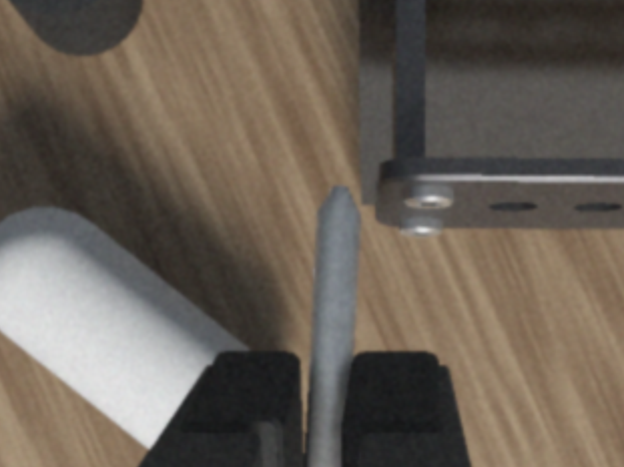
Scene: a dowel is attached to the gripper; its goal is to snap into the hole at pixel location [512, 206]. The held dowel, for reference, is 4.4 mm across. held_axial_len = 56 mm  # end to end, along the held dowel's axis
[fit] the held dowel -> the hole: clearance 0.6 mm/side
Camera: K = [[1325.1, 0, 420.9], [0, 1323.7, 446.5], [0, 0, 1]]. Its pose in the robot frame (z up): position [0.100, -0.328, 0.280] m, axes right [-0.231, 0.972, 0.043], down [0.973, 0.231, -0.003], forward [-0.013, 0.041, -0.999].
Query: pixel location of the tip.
(340, 186)
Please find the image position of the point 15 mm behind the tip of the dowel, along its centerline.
(332, 341)
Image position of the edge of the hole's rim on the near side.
(514, 202)
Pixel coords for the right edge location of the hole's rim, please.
(537, 206)
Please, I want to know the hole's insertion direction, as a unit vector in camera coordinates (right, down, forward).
[0.00, -1.00, 0.00]
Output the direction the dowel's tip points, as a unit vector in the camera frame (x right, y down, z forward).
[0.06, -1.00, -0.08]
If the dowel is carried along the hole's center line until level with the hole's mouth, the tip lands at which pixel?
(340, 163)
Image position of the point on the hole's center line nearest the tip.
(512, 226)
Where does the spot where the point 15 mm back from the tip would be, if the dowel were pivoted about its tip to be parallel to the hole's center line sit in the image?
(340, 341)
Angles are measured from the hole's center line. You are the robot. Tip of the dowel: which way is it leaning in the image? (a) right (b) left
a
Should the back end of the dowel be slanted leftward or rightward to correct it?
It should be slanted rightward.
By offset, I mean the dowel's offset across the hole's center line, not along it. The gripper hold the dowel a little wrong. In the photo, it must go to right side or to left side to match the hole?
Right side
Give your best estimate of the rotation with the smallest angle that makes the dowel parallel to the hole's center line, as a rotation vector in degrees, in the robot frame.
[1, -5, 3]
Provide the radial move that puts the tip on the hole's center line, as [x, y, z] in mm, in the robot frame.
[-4.5, 18.7, -22.1]
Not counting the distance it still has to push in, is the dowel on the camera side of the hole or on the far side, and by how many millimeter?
On the camera side, 23.1 mm.
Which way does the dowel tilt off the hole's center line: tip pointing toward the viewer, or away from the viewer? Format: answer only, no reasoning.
toward
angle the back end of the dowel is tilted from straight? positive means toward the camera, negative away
-5°
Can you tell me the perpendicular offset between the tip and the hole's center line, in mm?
29.3
